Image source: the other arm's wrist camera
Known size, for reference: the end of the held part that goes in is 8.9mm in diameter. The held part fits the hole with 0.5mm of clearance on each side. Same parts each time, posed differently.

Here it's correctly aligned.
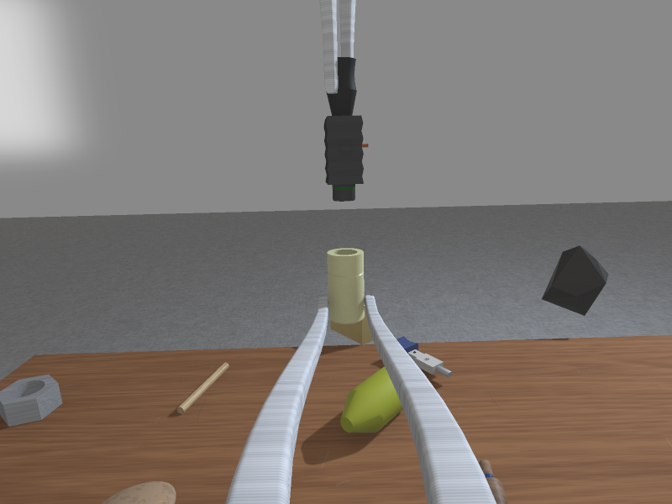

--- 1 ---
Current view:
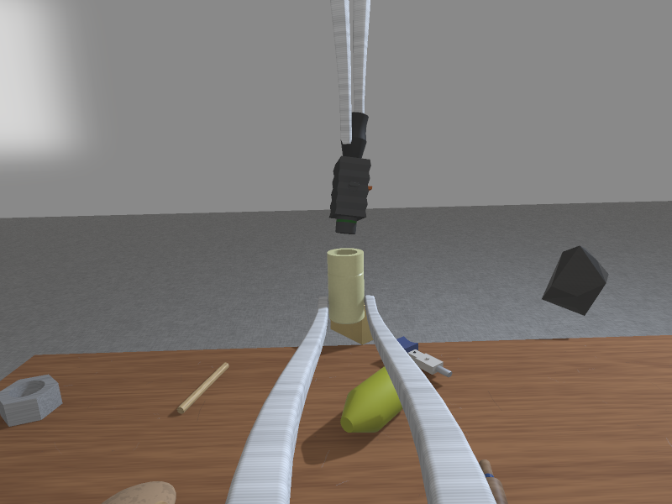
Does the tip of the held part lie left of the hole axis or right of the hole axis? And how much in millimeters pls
0.2 mm right

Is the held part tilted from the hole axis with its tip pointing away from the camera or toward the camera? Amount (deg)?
14 degrees toward

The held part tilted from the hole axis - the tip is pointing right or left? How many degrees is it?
6 degrees left
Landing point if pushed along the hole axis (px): (345, 244)
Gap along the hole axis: 5.1 mm
